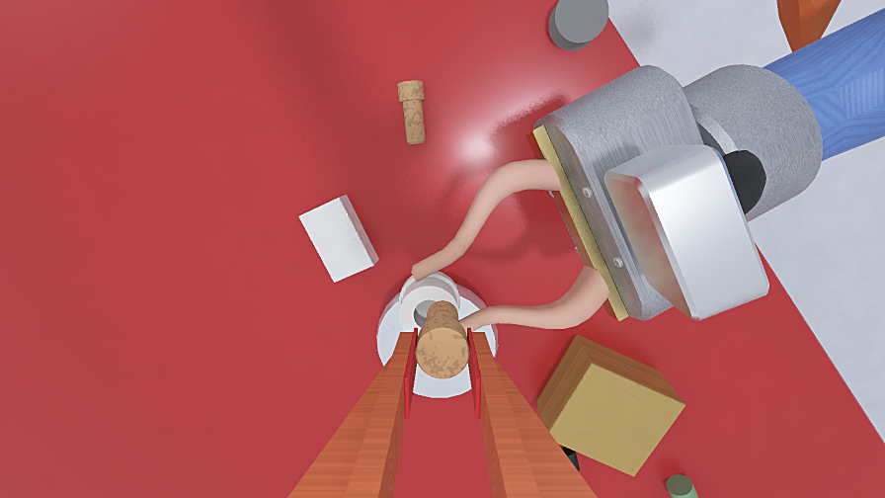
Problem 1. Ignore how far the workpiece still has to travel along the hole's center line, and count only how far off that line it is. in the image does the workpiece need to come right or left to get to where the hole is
left
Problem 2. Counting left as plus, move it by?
5.8 mm
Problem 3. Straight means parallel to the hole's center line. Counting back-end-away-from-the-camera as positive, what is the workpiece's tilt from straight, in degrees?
-2 degrees
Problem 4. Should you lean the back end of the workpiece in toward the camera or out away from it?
away
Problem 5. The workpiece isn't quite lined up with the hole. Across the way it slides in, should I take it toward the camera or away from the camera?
away
